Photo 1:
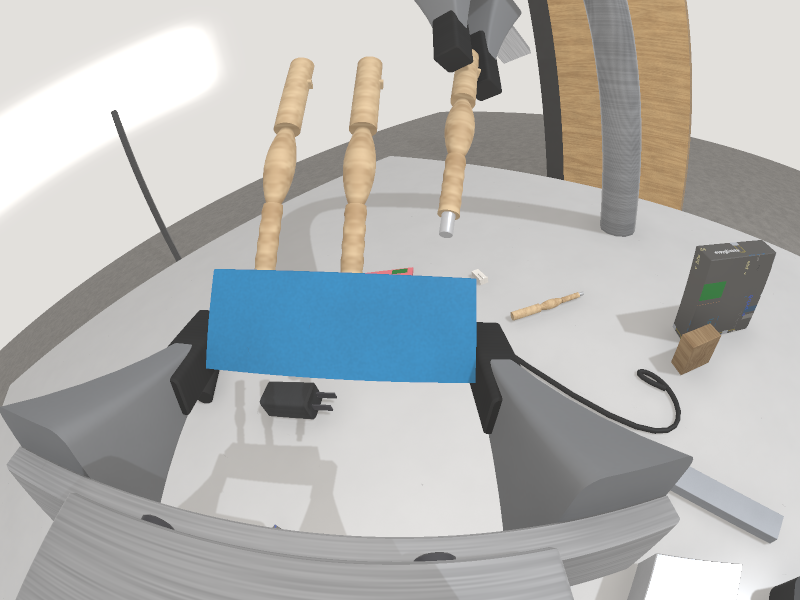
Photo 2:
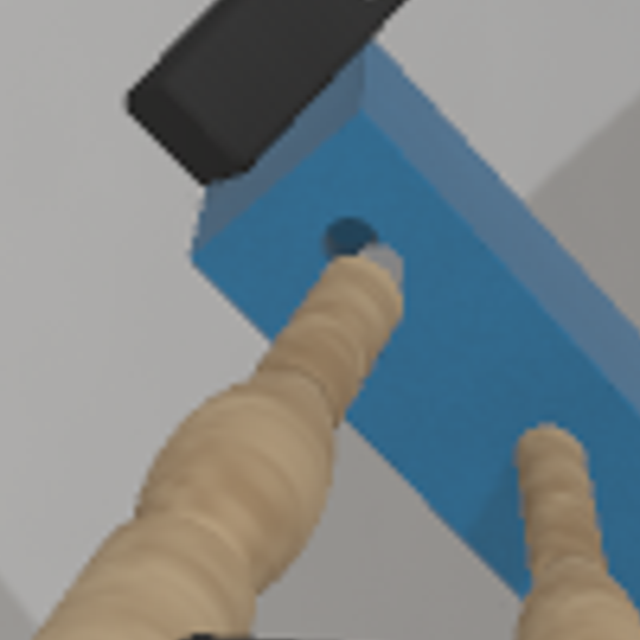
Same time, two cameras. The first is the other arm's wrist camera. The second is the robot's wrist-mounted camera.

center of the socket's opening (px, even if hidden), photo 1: (441, 282)
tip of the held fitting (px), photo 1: (445, 234)
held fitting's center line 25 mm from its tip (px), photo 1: (455, 161)
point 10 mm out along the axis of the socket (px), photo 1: (442, 246)
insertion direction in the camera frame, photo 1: [-0.03, 0.99, -0.15]
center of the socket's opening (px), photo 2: (350, 246)
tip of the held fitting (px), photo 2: (378, 269)
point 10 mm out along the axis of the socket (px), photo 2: (348, 292)
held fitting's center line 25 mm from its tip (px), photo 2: (297, 396)
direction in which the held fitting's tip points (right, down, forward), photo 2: [0.17, -0.40, 0.90]
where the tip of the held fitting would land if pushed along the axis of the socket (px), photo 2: (379, 214)
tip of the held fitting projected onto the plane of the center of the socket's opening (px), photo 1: (445, 280)
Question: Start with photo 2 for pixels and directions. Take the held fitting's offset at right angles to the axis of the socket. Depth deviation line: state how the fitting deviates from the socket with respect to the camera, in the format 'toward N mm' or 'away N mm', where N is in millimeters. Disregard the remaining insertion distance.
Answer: toward 3 mm
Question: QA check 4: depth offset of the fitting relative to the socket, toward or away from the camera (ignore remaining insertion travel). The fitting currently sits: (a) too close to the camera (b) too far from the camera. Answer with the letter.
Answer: a
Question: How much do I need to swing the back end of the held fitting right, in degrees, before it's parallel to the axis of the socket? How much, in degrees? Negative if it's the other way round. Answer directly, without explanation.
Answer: 11
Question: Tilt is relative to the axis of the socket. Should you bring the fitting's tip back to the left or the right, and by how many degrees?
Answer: The left, 11°
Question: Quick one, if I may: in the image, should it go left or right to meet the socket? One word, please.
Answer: left
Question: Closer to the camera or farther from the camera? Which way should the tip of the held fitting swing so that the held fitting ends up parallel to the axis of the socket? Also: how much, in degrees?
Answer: 2° closer
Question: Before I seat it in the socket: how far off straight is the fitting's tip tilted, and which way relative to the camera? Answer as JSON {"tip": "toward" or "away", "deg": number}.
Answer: {"tip": "away", "deg": 2}
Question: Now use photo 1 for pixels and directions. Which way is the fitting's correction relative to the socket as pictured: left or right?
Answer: Left
